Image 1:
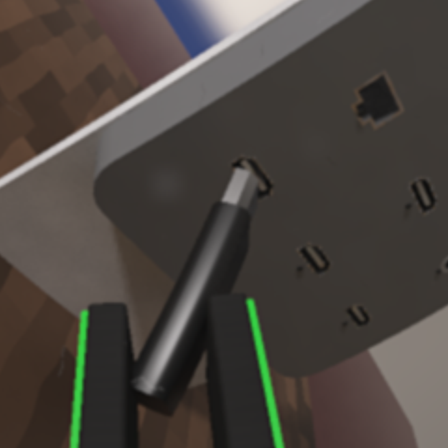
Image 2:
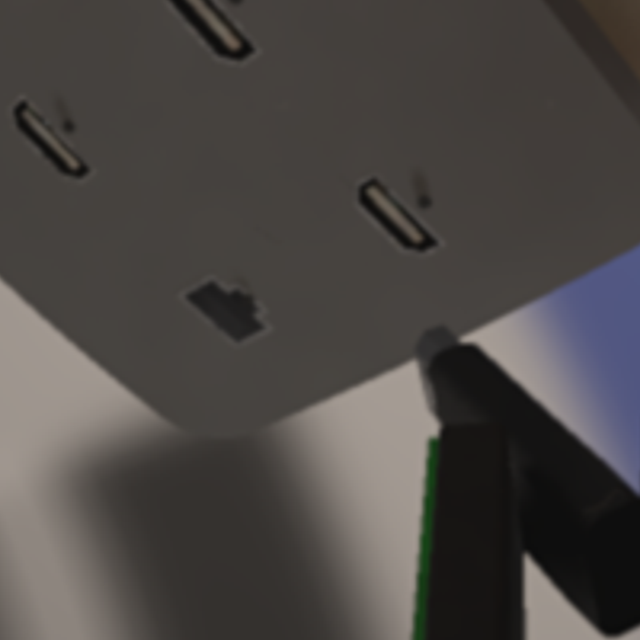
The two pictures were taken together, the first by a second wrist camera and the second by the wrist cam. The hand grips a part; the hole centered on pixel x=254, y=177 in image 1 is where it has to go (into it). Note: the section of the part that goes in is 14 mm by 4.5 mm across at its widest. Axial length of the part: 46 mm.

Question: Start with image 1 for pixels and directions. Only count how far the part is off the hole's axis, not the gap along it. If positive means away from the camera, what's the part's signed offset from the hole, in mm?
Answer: -13 mm
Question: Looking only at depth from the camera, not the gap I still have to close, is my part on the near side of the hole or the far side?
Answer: It's on the near side.
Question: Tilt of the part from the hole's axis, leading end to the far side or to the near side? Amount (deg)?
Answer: 9° to the near side
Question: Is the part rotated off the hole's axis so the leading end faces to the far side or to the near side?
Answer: Near side
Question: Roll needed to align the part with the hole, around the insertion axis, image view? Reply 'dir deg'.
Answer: ccw 31
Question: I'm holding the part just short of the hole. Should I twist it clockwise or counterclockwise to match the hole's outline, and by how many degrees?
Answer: Counterclockwise, 31 degrees.
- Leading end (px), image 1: [247, 190]
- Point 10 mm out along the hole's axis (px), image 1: [262, 204]
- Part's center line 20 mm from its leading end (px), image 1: [211, 275]
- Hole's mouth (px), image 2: [394, 218]
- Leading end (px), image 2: [436, 374]
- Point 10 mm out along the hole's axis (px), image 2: [386, 265]
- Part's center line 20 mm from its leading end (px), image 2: [502, 447]
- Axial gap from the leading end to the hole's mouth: 19 mm
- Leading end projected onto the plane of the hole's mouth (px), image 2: [444, 280]
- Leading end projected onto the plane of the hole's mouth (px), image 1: [232, 138]
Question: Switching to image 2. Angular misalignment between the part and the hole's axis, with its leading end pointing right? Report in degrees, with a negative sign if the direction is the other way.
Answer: -23
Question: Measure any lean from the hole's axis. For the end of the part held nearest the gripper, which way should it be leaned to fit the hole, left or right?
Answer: left
